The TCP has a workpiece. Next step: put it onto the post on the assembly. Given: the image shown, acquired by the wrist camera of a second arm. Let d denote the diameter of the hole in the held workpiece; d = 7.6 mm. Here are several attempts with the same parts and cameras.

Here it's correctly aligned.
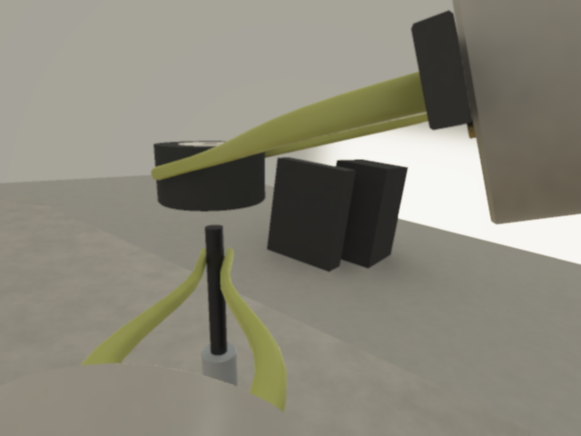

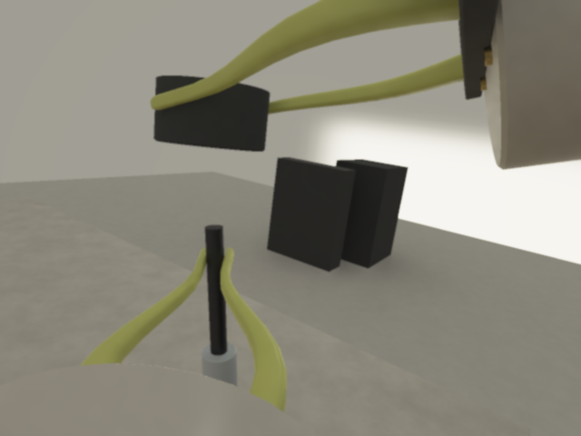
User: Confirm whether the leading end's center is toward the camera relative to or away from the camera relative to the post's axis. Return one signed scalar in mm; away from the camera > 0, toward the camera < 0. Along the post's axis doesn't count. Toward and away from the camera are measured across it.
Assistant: 0
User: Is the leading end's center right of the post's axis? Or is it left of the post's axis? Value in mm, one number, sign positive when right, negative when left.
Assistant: 0
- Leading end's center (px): [210, 146]
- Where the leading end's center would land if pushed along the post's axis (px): [214, 227]

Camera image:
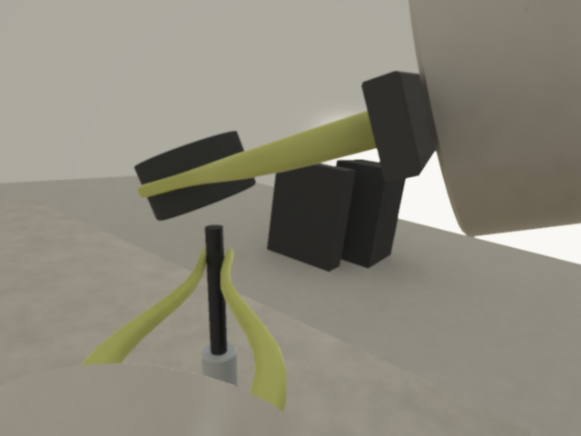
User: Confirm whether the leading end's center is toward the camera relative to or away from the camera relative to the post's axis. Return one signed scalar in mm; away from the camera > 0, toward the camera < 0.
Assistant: +1
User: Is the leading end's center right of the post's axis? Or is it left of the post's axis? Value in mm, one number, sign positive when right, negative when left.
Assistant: -2
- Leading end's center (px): [208, 201]
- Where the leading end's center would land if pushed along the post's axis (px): [209, 226]

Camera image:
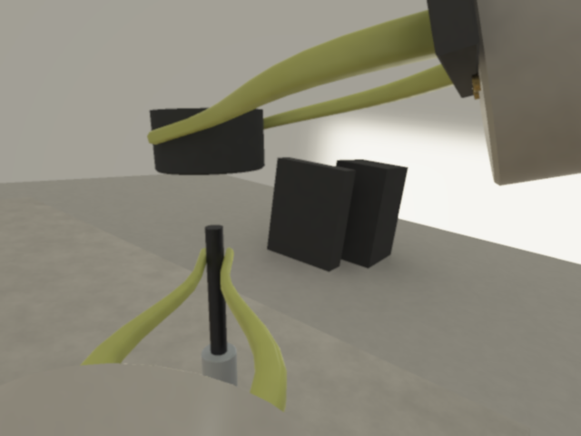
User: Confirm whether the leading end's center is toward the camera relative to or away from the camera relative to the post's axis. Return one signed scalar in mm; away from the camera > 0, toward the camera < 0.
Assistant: 0
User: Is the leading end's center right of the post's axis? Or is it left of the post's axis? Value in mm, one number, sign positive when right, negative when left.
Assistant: 0
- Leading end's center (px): [211, 168]
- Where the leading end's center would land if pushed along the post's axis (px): [213, 227]

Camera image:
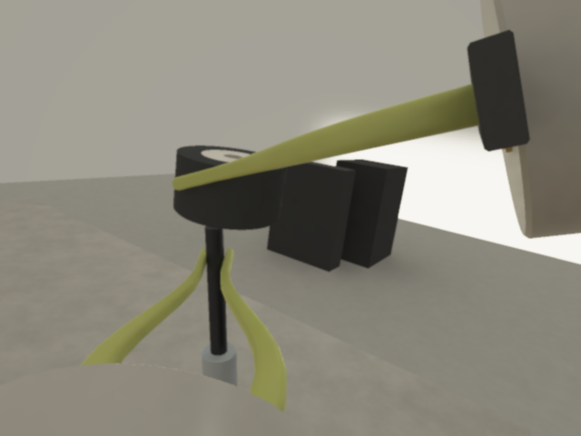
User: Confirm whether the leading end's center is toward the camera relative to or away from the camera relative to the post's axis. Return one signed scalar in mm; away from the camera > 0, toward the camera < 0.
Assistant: -3
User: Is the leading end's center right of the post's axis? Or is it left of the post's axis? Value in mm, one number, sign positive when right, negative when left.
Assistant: +6
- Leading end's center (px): [227, 211]
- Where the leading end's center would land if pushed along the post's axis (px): [228, 228]

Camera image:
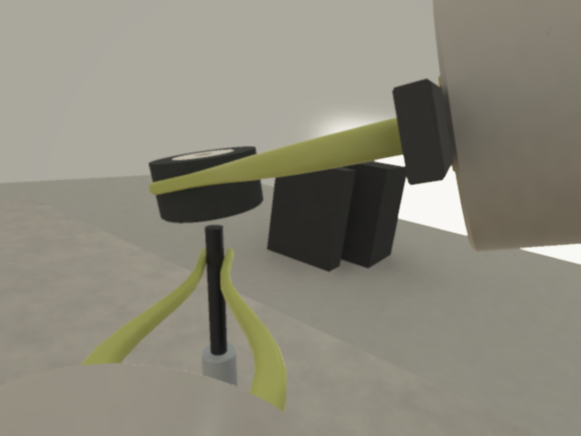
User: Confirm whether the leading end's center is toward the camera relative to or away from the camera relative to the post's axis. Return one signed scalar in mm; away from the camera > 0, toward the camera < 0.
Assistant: +3
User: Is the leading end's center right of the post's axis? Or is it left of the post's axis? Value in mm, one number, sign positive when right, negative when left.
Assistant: 0
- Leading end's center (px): [213, 208]
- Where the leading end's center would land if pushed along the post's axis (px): [214, 224]

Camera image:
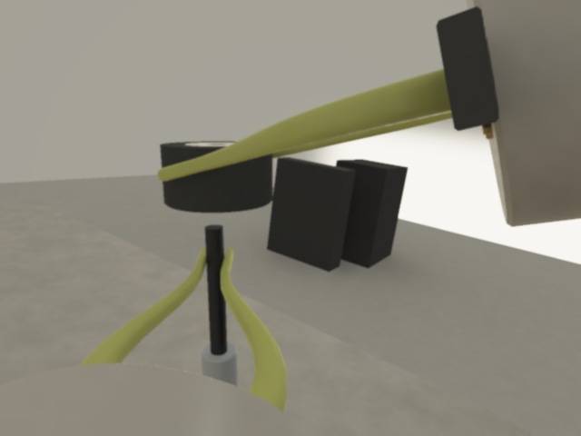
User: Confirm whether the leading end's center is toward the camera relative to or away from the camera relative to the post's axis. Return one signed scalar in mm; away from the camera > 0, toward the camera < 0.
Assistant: -3
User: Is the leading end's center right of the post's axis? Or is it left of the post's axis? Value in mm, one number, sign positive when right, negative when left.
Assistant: +3
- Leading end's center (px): [219, 201]
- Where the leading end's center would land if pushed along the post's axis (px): [220, 228]

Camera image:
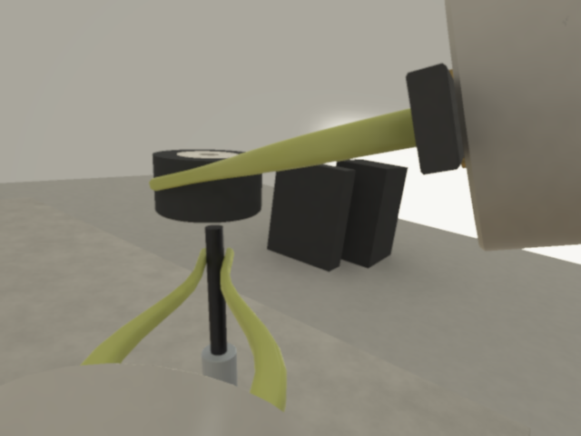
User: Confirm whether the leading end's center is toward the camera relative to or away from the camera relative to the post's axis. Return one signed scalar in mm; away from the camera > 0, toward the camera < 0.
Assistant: +1
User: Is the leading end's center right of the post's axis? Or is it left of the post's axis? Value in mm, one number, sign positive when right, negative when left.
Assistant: -1
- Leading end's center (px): [209, 209]
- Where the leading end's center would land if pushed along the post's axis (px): [210, 226]
